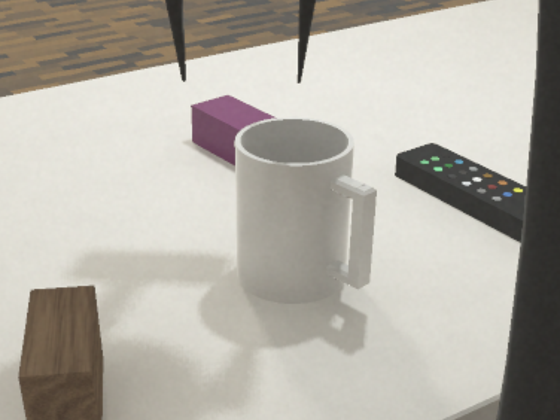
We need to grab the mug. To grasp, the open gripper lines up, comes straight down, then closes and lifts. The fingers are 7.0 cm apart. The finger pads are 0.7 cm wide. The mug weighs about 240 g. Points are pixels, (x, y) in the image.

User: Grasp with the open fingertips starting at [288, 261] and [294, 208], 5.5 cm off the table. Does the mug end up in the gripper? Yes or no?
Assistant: Yes
